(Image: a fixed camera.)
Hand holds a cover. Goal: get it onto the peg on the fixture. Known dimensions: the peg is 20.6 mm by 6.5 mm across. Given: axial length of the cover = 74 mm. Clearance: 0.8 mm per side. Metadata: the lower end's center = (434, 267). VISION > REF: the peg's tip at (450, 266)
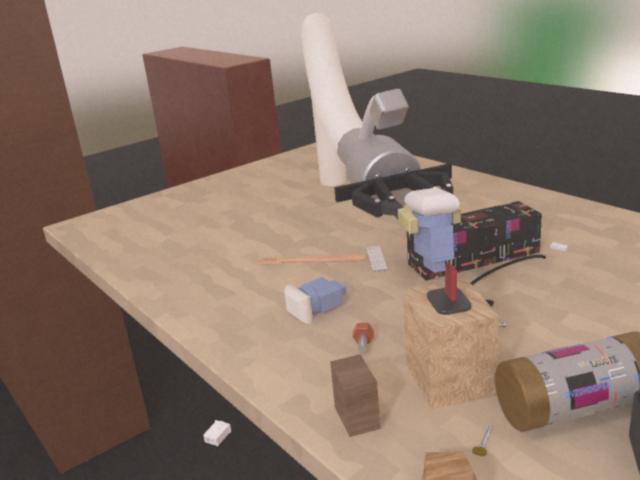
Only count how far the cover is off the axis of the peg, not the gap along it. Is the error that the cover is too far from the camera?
No
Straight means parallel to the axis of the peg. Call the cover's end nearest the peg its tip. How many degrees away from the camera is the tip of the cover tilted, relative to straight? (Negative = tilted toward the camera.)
-9°
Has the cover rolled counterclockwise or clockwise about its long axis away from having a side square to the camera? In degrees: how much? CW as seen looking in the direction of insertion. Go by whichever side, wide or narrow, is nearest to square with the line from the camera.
Counterclockwise, 22°
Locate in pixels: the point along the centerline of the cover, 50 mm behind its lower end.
(432, 217)
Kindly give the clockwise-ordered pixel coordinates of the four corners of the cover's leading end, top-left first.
(423, 265), (434, 263), (445, 270), (434, 272)
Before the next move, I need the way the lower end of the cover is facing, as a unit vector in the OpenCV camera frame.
[0.09, 0.96, 0.27]
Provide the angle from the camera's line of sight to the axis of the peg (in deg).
63°
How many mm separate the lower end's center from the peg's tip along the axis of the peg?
2 mm
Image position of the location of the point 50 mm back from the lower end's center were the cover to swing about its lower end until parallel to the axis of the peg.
(433, 220)
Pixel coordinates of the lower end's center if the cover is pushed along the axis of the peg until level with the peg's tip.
(434, 269)
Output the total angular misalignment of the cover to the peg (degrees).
9°
